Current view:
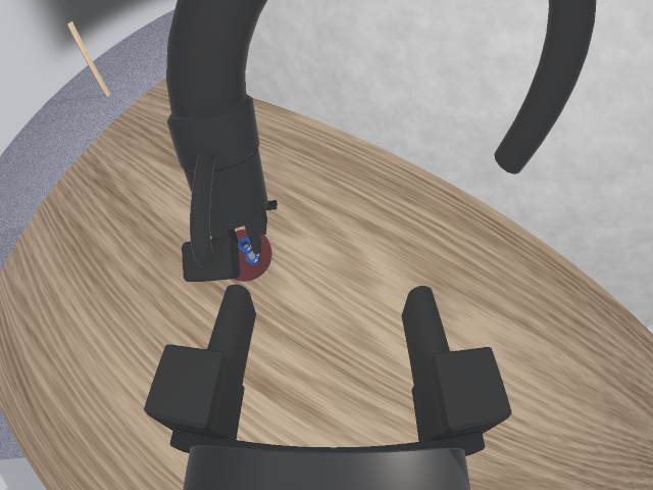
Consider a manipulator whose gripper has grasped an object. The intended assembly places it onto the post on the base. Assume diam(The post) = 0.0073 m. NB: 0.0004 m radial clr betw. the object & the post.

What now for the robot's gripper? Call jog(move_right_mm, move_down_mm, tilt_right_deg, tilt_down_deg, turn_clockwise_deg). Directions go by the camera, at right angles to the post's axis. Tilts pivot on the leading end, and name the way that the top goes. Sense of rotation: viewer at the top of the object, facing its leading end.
jog(-0.1, -0.1, 0, 0, 0)
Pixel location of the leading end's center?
(246, 247)
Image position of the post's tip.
(246, 247)
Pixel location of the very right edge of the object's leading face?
(253, 247)
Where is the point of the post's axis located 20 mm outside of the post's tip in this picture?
(242, 239)
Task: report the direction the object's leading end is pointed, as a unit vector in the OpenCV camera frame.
[-0.01, 0.42, 0.91]
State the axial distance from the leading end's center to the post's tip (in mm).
0
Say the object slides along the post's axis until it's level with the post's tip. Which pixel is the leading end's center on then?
(246, 247)
